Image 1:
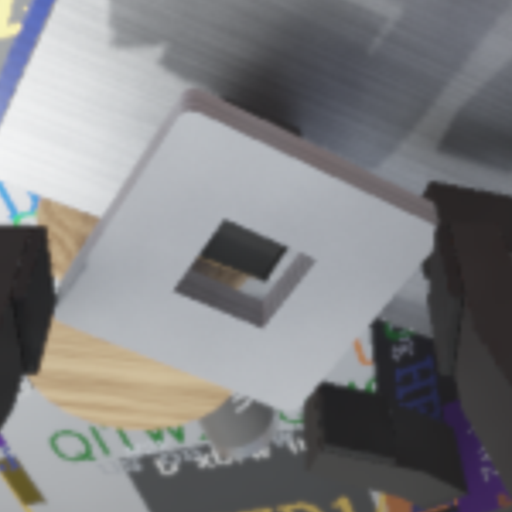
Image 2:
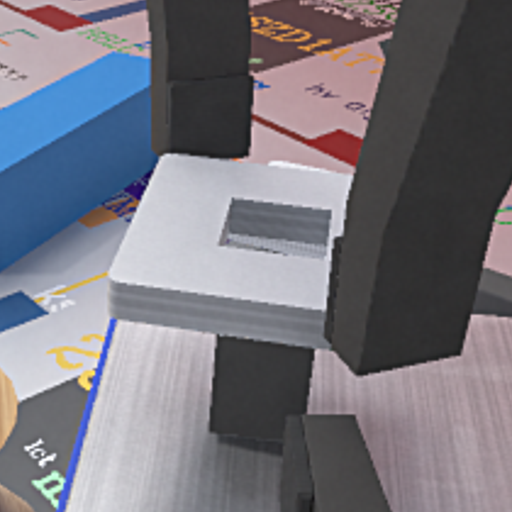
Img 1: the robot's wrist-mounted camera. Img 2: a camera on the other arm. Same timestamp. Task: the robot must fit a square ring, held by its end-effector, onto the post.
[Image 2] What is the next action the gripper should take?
Turn the square ring 4° counterclockwise, as seen from its tail end. Then guide it straight on.
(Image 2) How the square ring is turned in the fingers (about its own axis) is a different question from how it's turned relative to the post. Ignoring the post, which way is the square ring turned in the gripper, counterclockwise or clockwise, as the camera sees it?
It's turned clockwise in the gripper.
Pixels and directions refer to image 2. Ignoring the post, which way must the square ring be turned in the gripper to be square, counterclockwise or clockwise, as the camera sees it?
It must be turned counterclockwise in the gripper.
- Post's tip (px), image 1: [244, 241]
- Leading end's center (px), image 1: [243, 247]
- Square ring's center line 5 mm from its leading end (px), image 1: [244, 268]
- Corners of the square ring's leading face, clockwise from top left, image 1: [187, 82], [440, 205], [290, 384], [54, 288]
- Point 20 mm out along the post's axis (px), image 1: [246, 332]
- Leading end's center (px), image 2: [272, 263]
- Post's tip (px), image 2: [271, 273]
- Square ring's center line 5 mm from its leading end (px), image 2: [275, 236]
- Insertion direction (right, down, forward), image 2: [-0.04, 0.87, 0.49]
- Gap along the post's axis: 1.6 mm
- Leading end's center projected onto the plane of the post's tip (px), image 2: [271, 272]
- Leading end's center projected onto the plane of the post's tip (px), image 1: [243, 241]
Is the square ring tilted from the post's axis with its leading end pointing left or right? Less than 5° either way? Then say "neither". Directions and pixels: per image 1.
neither
